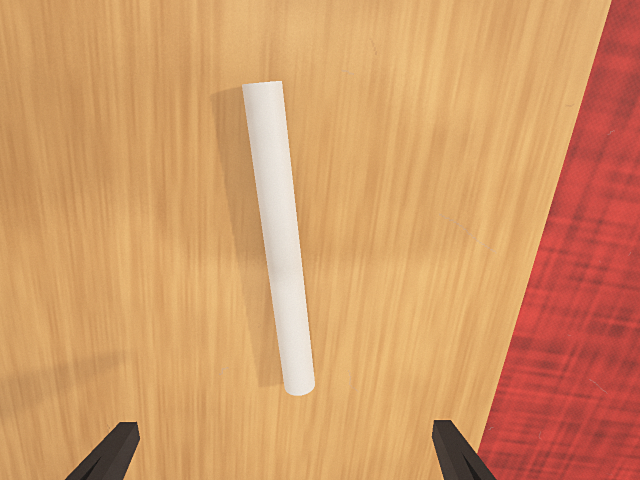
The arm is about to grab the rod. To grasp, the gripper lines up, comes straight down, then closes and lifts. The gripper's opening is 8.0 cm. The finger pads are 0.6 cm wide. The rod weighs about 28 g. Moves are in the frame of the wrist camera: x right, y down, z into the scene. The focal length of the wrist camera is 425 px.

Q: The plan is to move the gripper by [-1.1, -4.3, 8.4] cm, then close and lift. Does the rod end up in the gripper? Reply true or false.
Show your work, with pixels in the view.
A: Open fingertips: [192, 257] and [362, 257]
Their height above the table: 0.8 cm
Way in: clear.
The fingers overlap it by 0.8 cm from their tips.
Width at the pads: 1.6 cm
Once gripped, the pads press on it about 5° from head-on.
Weight: about 28 g
Center of mass: [283, 253], 0.2 cm horizontally from the middle of where it's gripped
The pads can hold that.
Answer: true
